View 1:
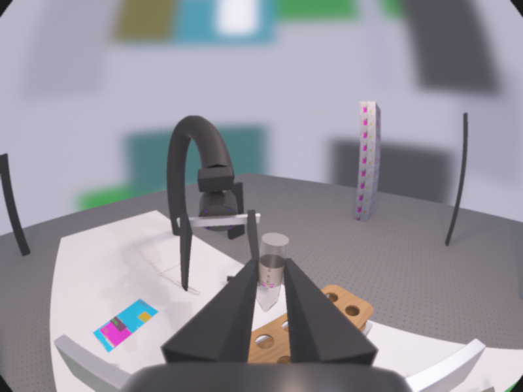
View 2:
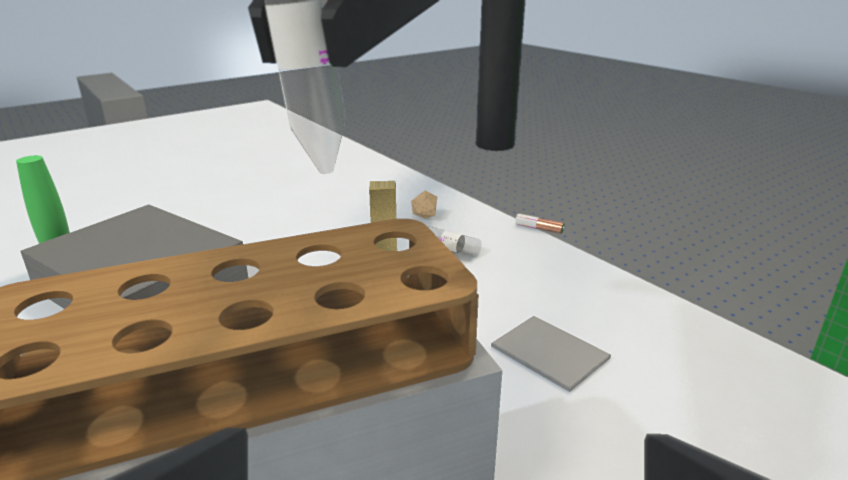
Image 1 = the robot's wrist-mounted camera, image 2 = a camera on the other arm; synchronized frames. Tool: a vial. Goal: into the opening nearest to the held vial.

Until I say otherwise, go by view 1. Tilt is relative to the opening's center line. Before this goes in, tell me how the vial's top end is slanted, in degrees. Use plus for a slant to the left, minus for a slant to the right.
-5.8°

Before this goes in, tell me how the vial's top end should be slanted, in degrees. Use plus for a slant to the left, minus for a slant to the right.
+5.8°

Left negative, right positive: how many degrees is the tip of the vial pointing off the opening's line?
-5.8°

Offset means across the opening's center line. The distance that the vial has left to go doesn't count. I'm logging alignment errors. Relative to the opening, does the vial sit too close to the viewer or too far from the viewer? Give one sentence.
It sits too far from the viewer.

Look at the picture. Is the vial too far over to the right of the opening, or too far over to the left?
right

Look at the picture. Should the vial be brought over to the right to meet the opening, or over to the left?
left

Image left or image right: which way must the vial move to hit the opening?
Image left
